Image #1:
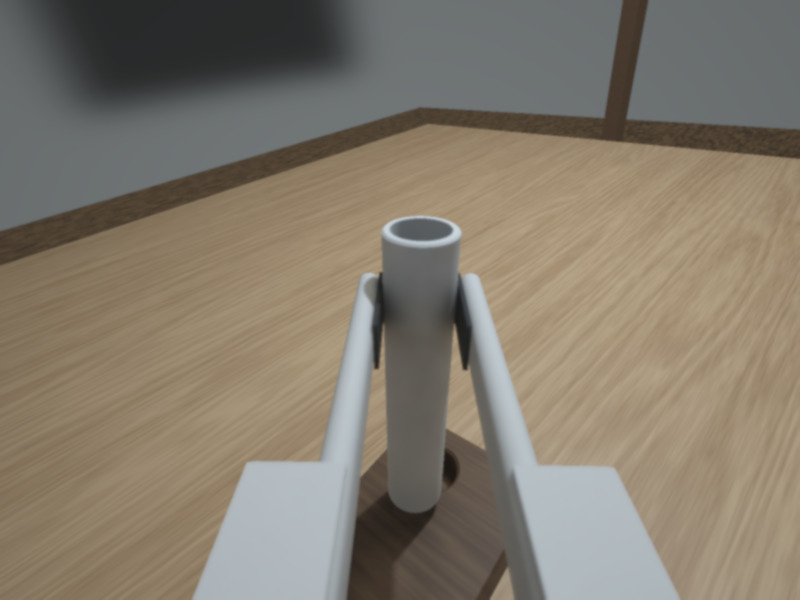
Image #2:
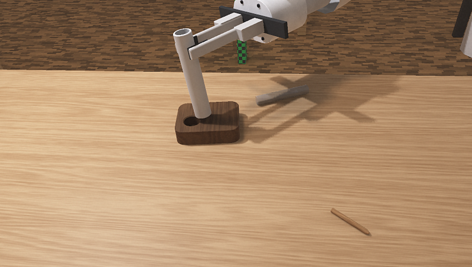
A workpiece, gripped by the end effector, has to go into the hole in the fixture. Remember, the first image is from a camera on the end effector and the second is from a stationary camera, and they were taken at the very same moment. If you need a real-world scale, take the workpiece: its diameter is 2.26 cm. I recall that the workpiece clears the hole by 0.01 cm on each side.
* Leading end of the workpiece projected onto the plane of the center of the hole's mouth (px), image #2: (203, 118)
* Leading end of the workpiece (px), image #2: (203, 113)
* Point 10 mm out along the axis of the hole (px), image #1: (431, 454)
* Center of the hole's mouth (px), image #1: (432, 467)
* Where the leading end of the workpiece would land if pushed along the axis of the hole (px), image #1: (416, 498)
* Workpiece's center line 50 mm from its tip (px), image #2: (195, 81)
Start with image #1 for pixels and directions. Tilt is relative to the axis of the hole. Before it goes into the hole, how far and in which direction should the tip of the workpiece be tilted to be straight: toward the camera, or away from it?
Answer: 3° away from the camera
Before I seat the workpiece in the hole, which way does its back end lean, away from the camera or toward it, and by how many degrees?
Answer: Away from the camera, by 3 degrees.
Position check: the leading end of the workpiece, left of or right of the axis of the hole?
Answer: Left
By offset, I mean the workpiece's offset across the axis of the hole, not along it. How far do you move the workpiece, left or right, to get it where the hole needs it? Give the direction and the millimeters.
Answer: 9 mm right
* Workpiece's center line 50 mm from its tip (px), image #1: (416, 403)
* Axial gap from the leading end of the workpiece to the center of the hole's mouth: 9 mm
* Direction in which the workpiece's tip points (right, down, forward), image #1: [0.00, 0.86, 0.52]
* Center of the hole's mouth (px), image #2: (191, 120)
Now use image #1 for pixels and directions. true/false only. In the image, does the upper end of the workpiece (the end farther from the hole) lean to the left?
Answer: false
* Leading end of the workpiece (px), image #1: (414, 487)
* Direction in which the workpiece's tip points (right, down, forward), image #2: [0.16, 0.80, 0.58]
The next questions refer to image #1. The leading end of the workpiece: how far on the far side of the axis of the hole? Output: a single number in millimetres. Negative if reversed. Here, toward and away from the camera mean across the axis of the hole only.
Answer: -14
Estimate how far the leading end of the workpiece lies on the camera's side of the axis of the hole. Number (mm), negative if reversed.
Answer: 14
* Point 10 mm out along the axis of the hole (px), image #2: (191, 114)
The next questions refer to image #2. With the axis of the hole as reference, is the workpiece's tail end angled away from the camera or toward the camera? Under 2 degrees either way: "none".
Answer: Away
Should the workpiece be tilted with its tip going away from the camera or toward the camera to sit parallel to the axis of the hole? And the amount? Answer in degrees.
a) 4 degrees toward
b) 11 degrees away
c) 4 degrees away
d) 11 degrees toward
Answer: c
